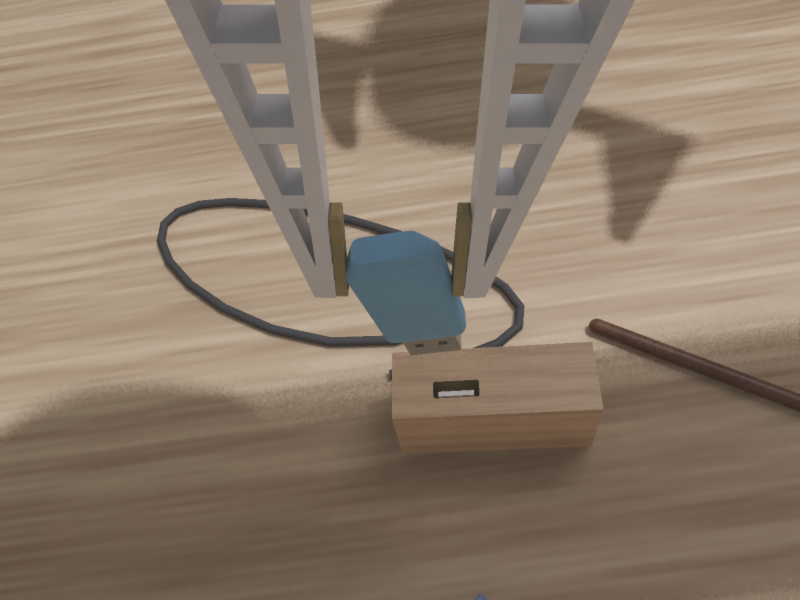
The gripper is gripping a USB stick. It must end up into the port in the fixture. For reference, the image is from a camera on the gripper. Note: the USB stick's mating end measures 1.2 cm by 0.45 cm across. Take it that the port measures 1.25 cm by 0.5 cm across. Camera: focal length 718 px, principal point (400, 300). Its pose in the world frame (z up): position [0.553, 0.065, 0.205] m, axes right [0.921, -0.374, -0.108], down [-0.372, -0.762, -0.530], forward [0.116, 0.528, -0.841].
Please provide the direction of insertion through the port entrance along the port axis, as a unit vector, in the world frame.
[0.00, 0.00, -1.00]
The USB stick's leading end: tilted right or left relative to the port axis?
Right
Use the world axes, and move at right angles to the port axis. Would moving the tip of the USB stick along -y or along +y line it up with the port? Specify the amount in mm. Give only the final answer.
2.1 mm +y
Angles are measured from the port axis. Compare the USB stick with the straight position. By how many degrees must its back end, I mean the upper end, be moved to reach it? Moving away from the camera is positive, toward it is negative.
+6°
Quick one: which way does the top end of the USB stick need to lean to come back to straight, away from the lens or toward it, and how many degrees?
Away from the lens, 6°
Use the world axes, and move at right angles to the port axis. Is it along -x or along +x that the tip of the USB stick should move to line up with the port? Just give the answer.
+x
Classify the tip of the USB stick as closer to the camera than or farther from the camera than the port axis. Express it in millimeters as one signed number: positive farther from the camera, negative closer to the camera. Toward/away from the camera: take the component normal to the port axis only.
-3.5
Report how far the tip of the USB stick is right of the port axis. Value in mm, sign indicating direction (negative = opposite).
-3.8
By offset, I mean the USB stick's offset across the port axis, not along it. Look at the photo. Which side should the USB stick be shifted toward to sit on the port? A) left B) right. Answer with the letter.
B
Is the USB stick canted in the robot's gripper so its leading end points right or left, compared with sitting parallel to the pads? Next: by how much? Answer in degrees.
13° right
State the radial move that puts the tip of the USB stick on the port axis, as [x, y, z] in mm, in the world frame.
[4.7, 2.1, 0.0]
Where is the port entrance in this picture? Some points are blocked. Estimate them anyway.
(456, 388)
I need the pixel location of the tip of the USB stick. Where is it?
(435, 344)
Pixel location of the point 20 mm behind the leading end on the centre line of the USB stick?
(417, 309)
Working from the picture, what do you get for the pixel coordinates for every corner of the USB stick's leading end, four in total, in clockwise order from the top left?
(409, 337), (460, 332), (461, 350), (410, 355)
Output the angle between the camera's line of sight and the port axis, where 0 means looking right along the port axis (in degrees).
25
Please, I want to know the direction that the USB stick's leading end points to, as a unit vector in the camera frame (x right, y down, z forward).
[0.23, 0.41, 0.88]
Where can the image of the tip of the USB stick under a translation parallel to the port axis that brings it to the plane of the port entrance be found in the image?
(443, 402)
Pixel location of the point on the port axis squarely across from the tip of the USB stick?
(450, 329)
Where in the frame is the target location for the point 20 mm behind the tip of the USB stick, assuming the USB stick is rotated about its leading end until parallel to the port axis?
(429, 297)
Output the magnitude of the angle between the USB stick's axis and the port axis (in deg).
10
